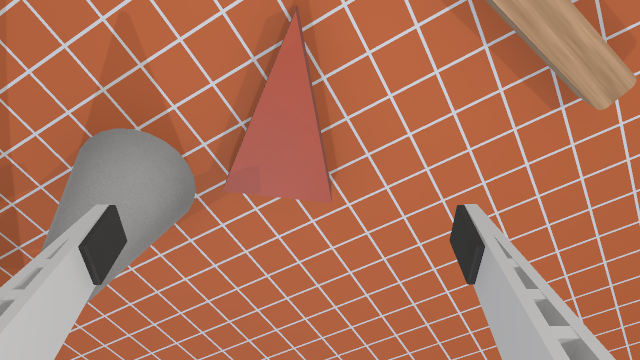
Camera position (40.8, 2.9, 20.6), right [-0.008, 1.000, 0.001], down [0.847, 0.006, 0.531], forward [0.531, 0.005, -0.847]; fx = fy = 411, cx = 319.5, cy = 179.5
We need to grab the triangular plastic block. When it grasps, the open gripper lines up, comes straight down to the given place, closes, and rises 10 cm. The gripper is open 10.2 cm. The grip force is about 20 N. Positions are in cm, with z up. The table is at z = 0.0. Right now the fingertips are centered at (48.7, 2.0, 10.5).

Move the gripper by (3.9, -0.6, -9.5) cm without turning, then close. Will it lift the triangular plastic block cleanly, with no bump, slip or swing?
Yes

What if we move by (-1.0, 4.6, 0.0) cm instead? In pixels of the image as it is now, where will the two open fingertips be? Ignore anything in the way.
(270, 196) and (614, 196)

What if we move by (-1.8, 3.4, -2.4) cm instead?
(240, 135) and (544, 135)

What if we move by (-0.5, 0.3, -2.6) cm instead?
(156, 167) and (442, 167)

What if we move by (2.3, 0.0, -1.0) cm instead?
(149, 257) and (433, 257)

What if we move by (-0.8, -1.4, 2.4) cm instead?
(18, 258) and (429, 257)

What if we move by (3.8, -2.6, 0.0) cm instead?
(76, 305) and (361, 305)

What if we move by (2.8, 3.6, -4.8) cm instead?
(263, 205) and (492, 205)
